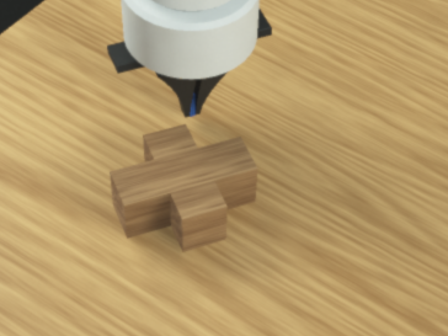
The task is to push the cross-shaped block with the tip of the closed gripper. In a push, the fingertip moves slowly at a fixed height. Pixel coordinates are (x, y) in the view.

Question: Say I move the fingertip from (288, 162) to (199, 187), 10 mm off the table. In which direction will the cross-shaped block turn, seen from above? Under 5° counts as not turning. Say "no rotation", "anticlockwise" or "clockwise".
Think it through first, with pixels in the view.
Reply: In the view, it goes mostly left.
The center of mass is at (184, 187). Projected to the push's height, it's at (184, 192).
The push's line passes through the center of mass.
Pushing left, through the center of mass, slides it with almost no turn.
Answer: no rotation
